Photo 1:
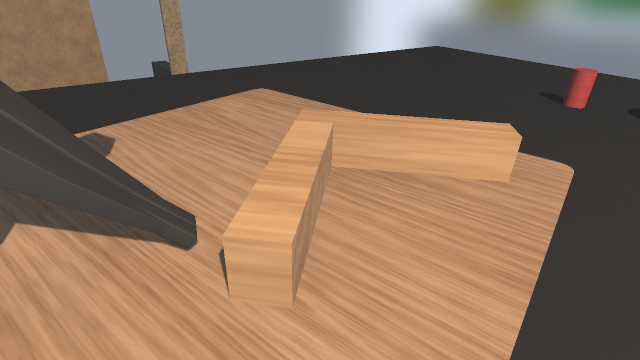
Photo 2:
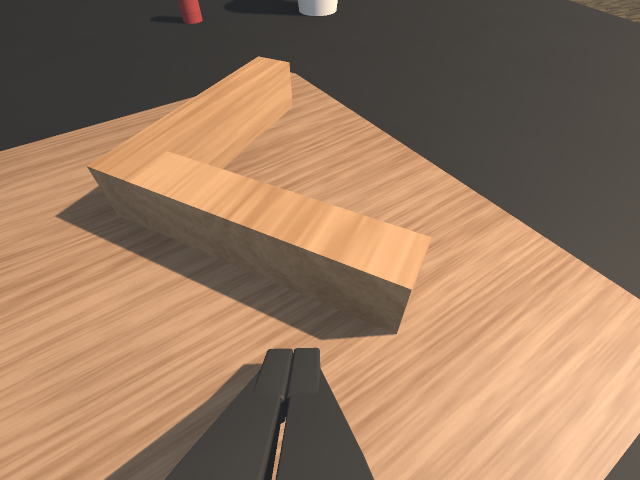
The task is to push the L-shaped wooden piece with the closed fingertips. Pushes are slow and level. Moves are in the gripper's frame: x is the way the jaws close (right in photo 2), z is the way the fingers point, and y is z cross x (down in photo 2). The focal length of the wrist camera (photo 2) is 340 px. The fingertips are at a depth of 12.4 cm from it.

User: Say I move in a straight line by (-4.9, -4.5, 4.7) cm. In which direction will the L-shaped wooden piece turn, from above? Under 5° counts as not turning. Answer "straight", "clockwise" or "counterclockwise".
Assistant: straight

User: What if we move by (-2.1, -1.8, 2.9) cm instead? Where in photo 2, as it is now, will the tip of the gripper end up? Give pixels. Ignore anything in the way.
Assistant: (249, 293)
